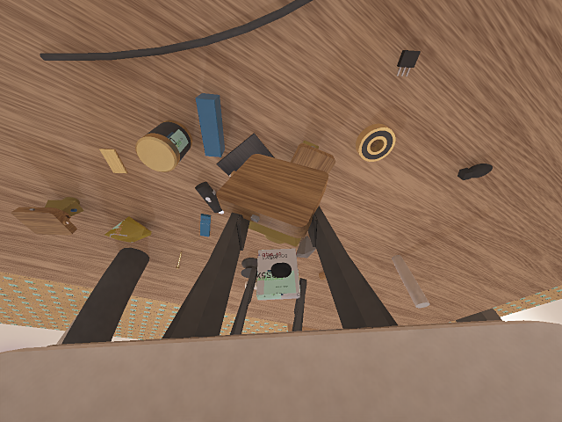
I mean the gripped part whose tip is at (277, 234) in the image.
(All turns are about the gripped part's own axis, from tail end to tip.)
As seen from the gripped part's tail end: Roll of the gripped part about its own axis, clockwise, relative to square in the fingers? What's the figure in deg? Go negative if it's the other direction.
+27
